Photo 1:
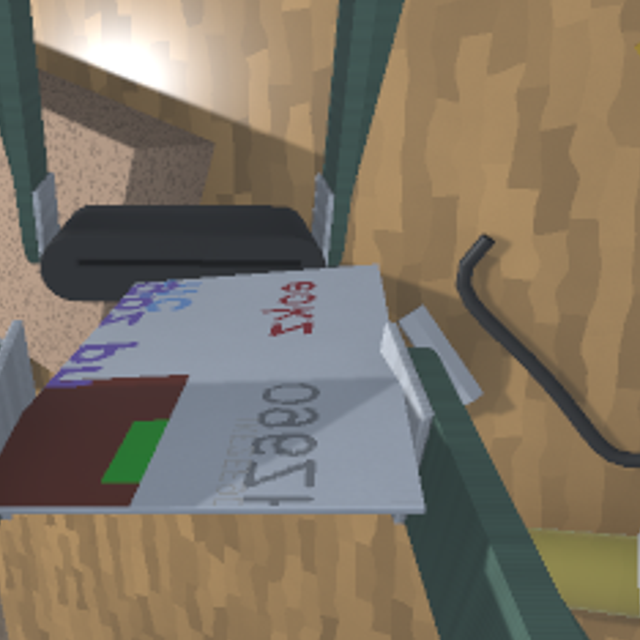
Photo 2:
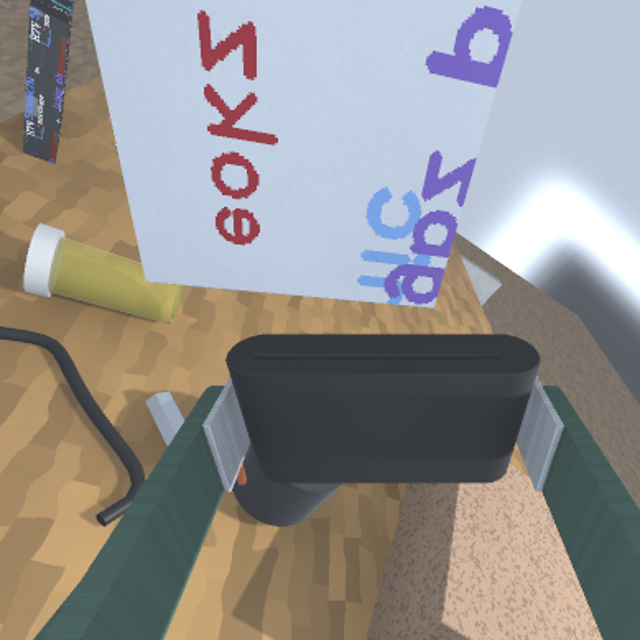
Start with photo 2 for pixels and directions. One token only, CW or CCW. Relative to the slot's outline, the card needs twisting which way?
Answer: CW
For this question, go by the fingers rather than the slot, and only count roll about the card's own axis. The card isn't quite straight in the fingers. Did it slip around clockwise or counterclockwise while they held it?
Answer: It slipped around counterclockwise, 8 degrees.
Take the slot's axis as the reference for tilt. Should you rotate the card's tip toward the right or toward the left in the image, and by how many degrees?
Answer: Toward the right, 10°
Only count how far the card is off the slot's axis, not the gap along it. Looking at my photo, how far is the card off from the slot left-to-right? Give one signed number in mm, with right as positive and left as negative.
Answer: -14.6 mm
